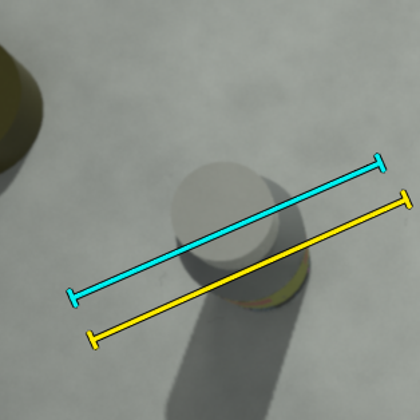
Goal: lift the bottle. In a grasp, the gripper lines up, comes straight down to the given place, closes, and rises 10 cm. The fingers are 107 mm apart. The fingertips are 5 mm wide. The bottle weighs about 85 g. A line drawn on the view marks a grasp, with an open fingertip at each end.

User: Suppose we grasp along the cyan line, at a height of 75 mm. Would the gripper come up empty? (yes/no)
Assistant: no
